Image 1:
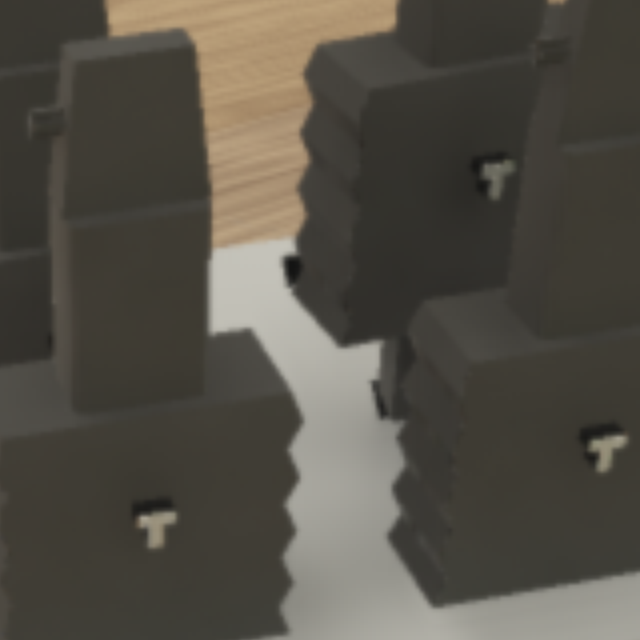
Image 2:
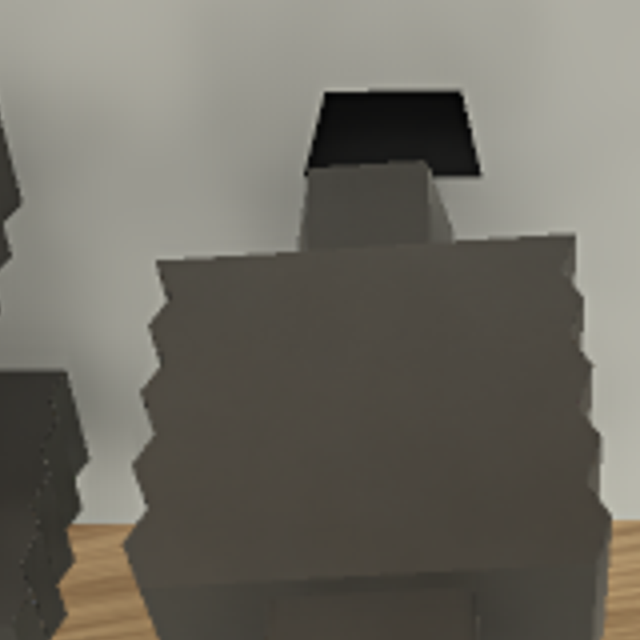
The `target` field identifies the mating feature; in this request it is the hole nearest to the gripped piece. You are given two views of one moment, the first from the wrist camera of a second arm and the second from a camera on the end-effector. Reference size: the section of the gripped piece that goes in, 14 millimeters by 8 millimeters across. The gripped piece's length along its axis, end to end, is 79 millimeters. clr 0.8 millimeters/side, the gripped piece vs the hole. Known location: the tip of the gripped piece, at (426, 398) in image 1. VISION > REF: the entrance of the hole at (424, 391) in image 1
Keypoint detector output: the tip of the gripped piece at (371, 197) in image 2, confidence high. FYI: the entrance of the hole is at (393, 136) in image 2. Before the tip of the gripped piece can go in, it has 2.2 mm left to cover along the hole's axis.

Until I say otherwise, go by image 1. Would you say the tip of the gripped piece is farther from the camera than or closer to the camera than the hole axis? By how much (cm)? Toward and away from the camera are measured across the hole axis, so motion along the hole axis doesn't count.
0.54 cm closer
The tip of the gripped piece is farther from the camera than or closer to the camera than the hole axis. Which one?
Closer
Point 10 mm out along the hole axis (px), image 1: (432, 321)
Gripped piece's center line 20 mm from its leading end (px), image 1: (443, 250)
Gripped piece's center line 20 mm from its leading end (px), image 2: (373, 367)
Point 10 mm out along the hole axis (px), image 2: (394, 215)
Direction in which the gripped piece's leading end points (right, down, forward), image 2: [-0.02, -0.80, 0.60]
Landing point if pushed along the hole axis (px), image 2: (371, 180)
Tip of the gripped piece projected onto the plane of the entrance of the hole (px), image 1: (425, 413)
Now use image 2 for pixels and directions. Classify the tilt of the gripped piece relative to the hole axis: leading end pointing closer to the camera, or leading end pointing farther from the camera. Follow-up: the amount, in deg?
0 degrees
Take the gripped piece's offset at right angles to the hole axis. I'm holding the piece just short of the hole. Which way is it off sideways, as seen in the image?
Left.
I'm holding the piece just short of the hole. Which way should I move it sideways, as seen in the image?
Right.
